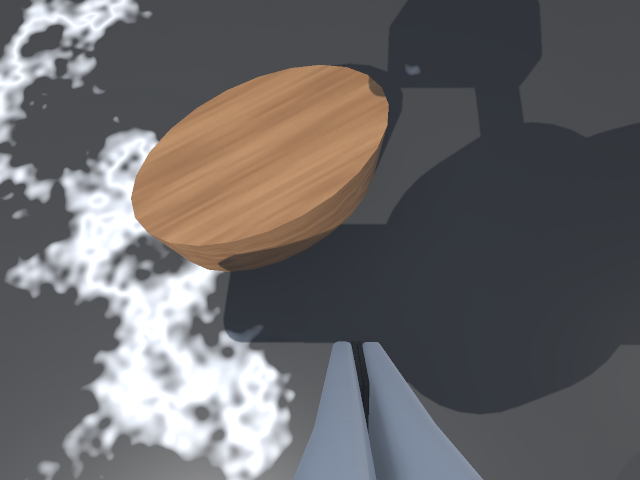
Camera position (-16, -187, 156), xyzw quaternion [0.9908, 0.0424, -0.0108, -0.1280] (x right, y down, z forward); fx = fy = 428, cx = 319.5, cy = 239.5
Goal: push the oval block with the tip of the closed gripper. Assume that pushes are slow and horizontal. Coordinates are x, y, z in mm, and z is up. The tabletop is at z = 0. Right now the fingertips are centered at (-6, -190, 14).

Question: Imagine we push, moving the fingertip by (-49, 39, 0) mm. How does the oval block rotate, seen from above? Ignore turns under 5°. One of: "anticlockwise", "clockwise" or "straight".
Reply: clockwise

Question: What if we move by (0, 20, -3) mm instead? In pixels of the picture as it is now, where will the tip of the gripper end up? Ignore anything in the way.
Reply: (359, 302)
